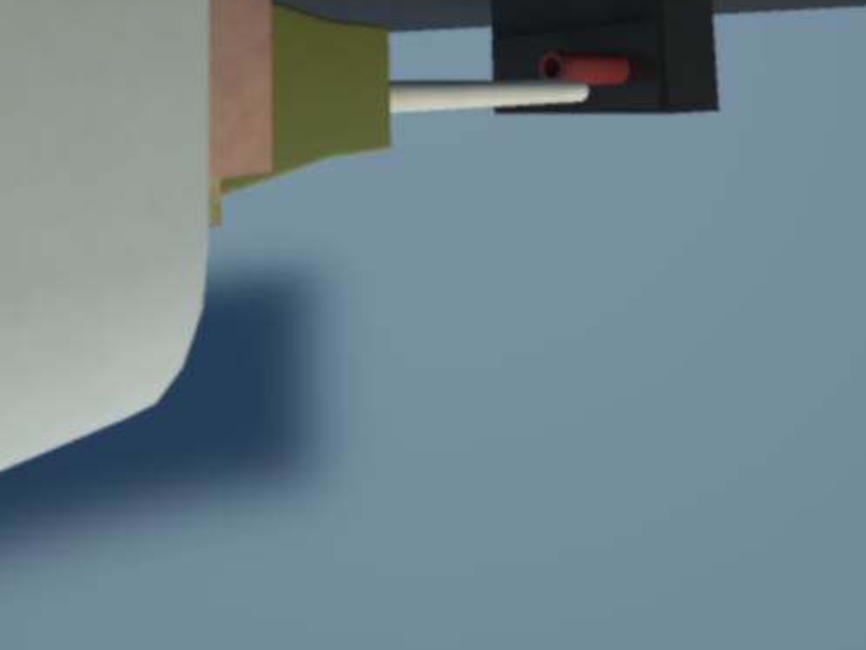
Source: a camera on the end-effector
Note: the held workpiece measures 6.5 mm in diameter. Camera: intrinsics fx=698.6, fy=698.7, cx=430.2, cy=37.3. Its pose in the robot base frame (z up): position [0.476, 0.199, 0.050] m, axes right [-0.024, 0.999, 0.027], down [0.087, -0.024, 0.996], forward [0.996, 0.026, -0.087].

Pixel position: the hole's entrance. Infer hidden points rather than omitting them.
(551, 67)
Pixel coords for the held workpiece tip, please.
(578, 90)
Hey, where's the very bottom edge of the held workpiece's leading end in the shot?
(578, 101)
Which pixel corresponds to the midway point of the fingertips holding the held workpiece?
(335, 88)
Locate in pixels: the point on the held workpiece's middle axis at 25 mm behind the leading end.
(541, 91)
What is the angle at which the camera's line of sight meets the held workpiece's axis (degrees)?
24
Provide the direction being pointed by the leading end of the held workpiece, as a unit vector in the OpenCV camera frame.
[0.58, 0.05, 0.81]
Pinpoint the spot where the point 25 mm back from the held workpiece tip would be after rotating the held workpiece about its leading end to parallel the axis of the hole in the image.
(520, 91)
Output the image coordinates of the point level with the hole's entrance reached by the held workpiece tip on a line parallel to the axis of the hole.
(580, 90)
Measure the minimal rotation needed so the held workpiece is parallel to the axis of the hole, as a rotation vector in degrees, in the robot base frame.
[0, 0, 16]
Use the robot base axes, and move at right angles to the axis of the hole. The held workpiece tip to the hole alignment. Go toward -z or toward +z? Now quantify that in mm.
8 mm -z
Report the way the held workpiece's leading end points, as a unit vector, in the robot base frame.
[0.80, 0.60, -0.01]
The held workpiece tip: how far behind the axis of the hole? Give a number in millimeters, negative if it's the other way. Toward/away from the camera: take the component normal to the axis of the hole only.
-12
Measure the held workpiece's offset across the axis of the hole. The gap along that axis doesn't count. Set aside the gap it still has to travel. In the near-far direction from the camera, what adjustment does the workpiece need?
Move it farther from the camera.
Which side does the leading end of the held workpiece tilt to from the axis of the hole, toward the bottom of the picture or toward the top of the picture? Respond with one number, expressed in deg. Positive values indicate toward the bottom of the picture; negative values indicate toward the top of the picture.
0
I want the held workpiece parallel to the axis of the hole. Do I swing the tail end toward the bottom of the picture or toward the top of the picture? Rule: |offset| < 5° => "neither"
neither
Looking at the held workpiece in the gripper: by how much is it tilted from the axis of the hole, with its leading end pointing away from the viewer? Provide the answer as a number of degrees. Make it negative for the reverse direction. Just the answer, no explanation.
16
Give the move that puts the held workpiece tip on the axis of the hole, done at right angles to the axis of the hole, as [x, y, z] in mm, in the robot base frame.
[9.1, -6.9, -7.6]
